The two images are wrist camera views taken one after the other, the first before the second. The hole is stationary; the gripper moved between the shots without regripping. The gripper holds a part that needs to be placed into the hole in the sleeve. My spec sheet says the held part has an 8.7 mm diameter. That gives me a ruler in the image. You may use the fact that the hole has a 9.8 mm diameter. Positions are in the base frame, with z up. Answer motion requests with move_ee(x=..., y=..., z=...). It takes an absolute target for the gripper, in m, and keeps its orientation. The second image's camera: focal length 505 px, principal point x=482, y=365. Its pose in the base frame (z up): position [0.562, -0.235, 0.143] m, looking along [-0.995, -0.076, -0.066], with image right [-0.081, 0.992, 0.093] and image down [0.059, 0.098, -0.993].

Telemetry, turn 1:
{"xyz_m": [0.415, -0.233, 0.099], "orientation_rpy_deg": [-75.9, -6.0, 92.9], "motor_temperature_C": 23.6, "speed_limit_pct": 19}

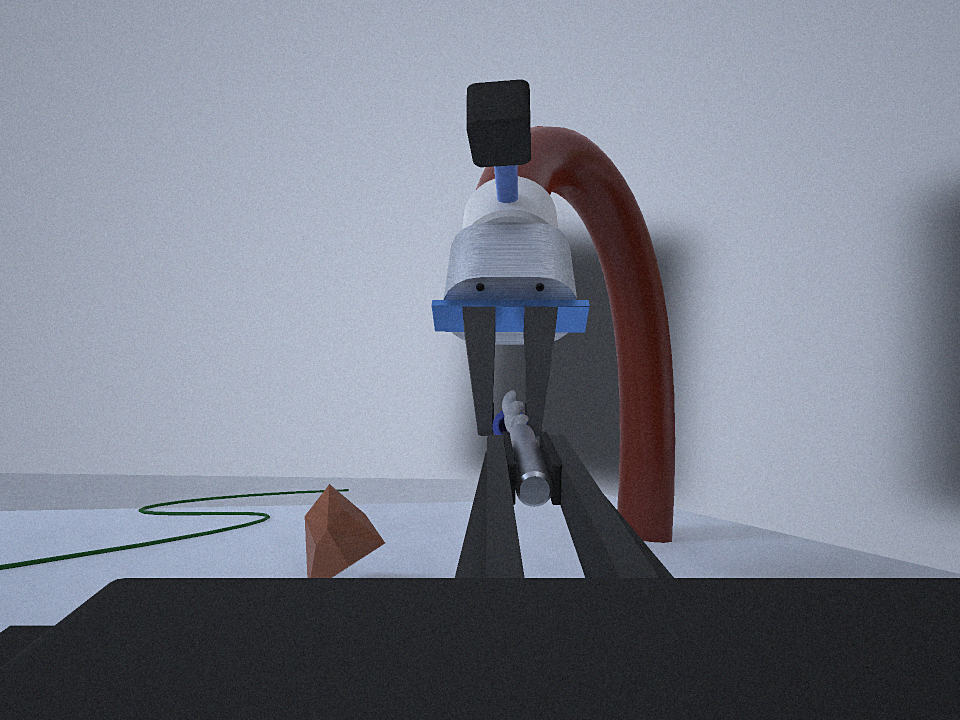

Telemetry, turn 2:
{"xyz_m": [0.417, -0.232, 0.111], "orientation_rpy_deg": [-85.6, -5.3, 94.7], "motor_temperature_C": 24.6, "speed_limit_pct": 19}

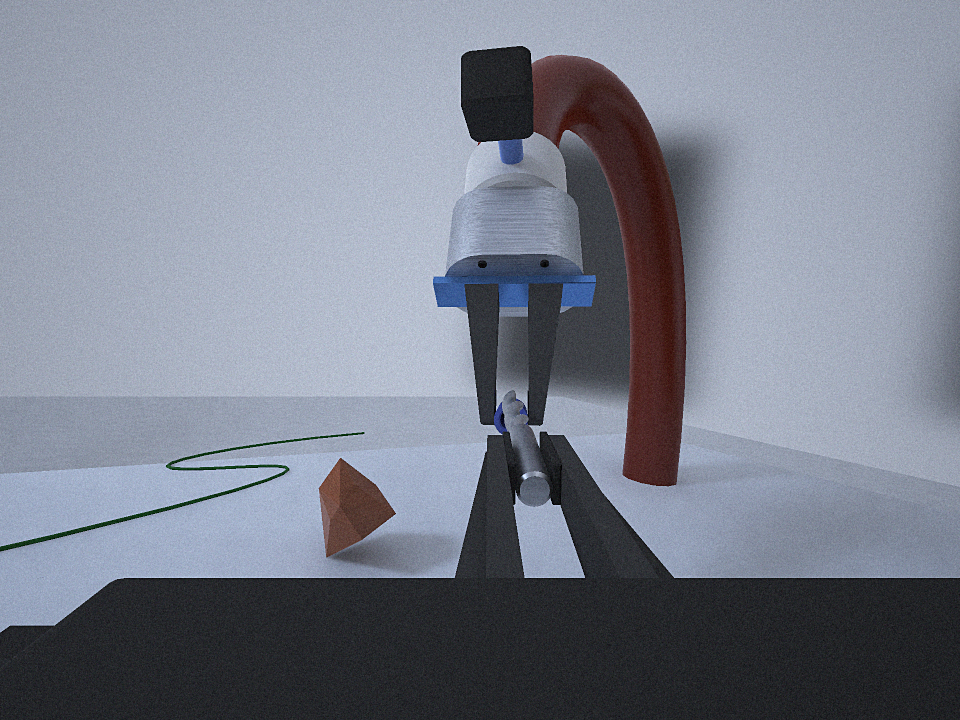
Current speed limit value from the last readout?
19%
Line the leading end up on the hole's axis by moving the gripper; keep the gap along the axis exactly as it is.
move_ee(x=0.418, y=-0.231, z=0.101)
